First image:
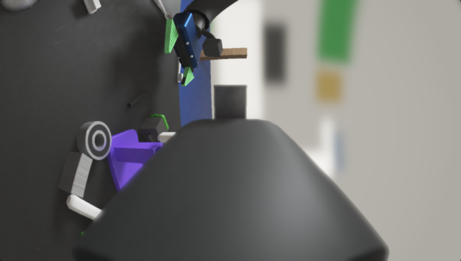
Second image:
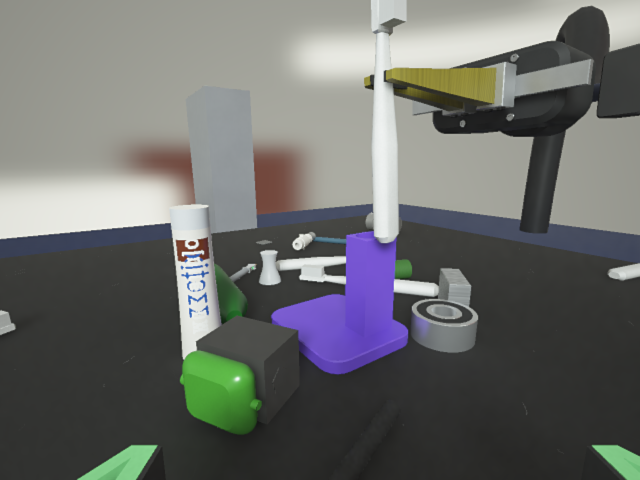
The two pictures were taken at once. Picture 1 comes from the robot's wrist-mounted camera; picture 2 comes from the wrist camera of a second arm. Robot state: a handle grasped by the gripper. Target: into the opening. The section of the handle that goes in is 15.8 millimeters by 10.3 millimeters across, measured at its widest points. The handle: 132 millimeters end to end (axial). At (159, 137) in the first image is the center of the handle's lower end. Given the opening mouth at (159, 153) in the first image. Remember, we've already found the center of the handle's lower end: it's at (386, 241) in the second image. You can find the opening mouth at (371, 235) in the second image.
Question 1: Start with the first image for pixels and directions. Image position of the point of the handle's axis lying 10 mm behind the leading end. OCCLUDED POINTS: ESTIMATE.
(166, 137)

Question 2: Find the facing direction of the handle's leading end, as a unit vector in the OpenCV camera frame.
[-1.00, 0.00, 0.00]

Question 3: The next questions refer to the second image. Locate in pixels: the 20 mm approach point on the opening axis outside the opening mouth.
(372, 203)

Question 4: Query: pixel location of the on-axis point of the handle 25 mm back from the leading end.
(385, 197)

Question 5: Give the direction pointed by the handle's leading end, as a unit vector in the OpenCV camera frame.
[0.07, 0.97, 0.25]

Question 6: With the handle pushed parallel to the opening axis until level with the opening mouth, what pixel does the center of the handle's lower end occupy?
(386, 241)

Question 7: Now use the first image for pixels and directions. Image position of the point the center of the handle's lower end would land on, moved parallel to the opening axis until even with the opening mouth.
(159, 137)

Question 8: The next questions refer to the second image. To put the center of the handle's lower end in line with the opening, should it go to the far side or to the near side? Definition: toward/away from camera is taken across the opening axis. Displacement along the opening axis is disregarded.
Far side

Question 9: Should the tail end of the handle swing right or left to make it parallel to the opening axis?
Right

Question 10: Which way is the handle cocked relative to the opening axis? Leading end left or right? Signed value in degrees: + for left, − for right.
-3

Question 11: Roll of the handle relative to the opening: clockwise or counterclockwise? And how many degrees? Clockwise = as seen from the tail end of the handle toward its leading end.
4° counterclockwise

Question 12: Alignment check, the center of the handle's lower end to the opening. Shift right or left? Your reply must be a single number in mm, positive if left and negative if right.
+9.0

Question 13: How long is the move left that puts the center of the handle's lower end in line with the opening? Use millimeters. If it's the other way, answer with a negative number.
+9.0

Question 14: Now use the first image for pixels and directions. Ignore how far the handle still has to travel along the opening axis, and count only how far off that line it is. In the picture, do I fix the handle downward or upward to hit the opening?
Fix it downward in the picture.

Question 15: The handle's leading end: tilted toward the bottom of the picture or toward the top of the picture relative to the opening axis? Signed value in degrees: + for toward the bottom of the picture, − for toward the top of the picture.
-1
